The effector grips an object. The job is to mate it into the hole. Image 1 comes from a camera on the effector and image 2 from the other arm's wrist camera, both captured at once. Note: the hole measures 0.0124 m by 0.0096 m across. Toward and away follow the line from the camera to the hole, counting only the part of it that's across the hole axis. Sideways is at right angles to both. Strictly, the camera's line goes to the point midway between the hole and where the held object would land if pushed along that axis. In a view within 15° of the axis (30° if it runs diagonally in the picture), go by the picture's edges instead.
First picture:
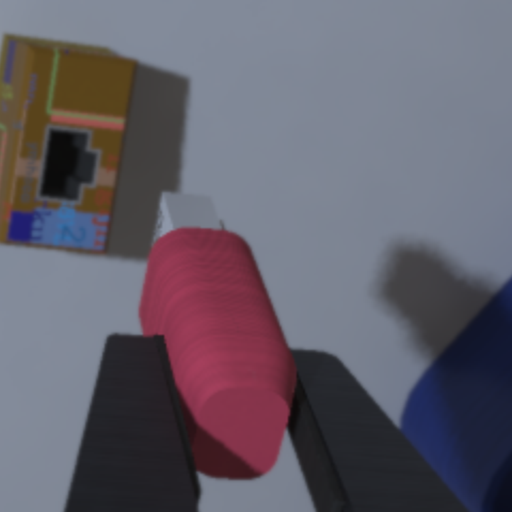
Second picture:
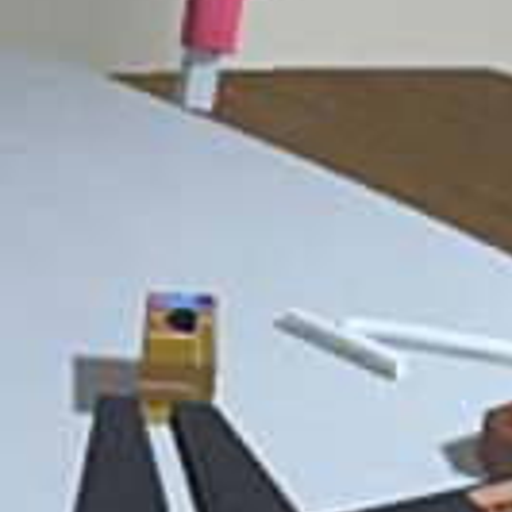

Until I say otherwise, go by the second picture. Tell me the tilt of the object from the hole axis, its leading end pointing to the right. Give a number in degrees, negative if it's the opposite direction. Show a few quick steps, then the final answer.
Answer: Leading end at (195, 108)
20 mm back along its center line: (209, 30)
If it were straight, that would be at (198, 32)
The difference has a component of 10.8 px to the right
At about 4.05 px/mm, that's 10.8 / 4.05 = 2.7 mm
Its tail end leans asin(2.7 / 20) = 8° that way, so its leading end points to the left
=> -8

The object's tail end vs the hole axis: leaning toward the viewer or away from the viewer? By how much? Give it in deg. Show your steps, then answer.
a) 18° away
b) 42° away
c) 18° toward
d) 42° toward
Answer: If it were straight, the object would be seen about 69° from end-on
It's seen about 87° from end-on
Its tail end leans 87 - 69 = 18° away from the viewer, so its leading end points toward the viewer
=> a
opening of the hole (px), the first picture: (63, 164)
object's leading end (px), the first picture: (178, 231)
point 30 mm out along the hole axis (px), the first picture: (112, 192)
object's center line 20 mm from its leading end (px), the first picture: (200, 303)
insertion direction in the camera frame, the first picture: [-0.19, -0.25, 0.95]
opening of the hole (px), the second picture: (184, 320)
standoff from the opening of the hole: 62.8 mm
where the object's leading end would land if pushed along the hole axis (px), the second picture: (185, 320)
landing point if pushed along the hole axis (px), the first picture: (62, 165)
